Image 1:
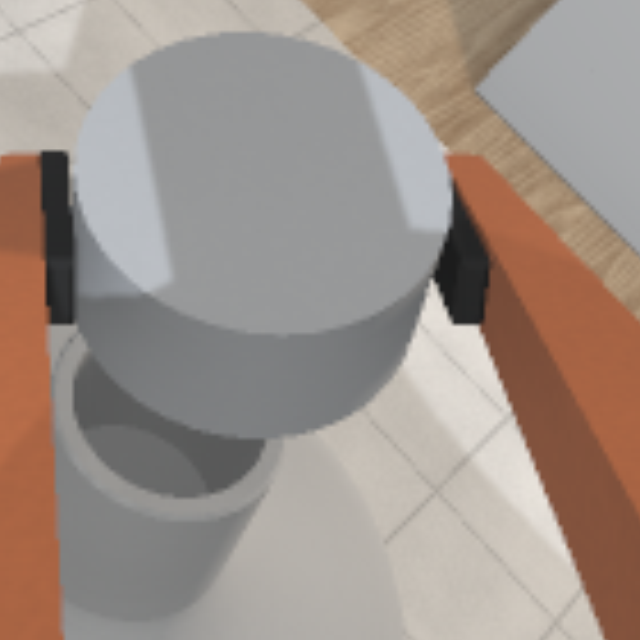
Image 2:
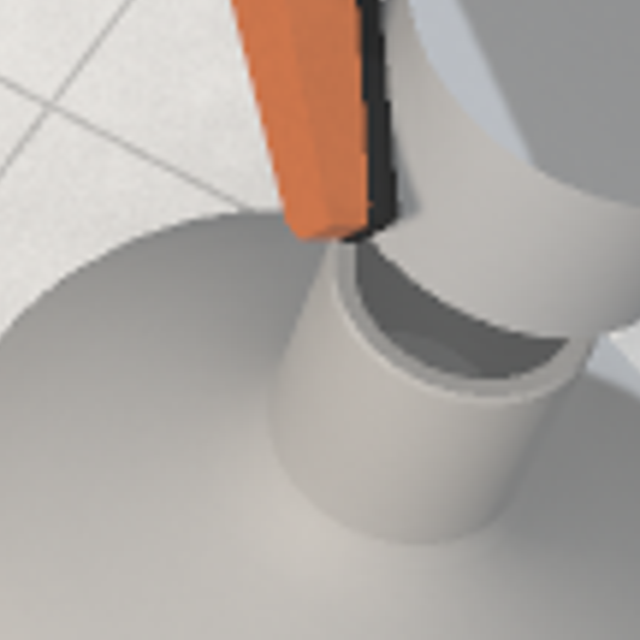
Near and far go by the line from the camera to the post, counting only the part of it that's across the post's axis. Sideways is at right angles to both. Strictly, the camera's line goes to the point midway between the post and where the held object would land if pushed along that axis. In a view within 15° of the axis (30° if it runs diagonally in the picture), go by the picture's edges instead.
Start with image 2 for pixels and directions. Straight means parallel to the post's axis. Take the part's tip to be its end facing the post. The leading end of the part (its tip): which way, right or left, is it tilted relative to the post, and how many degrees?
Left, 7°

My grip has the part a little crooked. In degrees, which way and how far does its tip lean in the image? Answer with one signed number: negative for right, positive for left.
7°

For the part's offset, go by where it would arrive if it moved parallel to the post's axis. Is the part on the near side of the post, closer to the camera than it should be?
Yes

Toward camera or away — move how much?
2.6 mm away from the camera.

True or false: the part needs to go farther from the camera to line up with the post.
True

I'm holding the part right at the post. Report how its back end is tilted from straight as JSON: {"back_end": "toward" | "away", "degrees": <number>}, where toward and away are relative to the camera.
{"back_end": "away", "degrees": 6}
